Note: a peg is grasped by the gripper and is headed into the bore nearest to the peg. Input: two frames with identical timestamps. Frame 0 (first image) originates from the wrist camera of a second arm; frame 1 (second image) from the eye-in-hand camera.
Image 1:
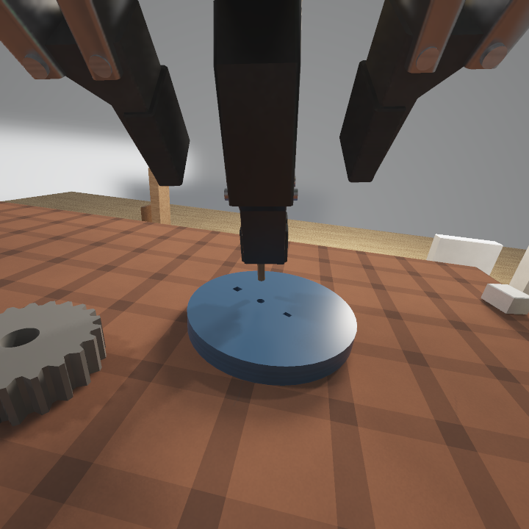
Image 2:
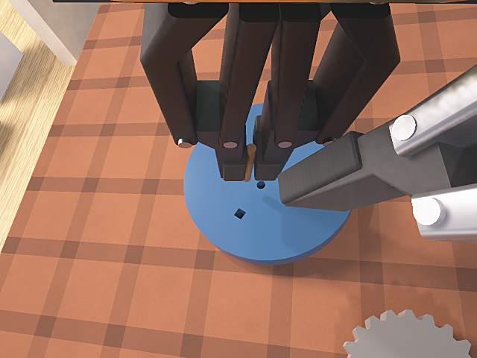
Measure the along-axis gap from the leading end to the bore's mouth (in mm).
11
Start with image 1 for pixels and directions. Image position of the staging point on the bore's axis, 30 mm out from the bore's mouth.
[265, 252]
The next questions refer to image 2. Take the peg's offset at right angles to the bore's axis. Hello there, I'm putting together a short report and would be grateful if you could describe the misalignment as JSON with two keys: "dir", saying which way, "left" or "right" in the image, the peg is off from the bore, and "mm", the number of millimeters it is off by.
{"dir": "left", "mm": 6}
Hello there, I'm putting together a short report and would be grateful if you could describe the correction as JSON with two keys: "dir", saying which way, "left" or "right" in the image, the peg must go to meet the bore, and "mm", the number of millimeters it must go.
{"dir": "right", "mm": 6}
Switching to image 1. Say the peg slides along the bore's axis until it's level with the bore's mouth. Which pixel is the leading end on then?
[259, 295]
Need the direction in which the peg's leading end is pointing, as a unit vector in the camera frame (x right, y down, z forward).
[0.02, 0.81, 0.58]
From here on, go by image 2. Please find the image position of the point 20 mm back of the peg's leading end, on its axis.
[249, 162]
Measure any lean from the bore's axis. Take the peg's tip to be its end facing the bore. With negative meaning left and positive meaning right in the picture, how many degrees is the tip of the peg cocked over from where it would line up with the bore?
-11.0°
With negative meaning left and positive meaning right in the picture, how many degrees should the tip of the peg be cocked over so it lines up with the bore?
11.0°
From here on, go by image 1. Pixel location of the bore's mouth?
[260, 300]
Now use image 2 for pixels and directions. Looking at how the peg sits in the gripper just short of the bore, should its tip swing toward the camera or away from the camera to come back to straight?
Its tip should swing 9.2° toward the camera.
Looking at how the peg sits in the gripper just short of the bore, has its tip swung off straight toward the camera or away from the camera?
Its tip has swung 9.2° away from the camera.
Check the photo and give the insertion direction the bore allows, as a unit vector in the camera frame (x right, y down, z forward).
[0.21, 0.45, 0.87]
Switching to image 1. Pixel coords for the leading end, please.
[261, 278]
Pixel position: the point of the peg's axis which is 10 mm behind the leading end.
[261, 265]
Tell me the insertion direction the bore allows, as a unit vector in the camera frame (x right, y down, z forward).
[-0.09, 0.92, 0.39]
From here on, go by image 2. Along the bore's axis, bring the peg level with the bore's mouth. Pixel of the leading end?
[250, 187]
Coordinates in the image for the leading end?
[246, 178]
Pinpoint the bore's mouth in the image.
[260, 184]
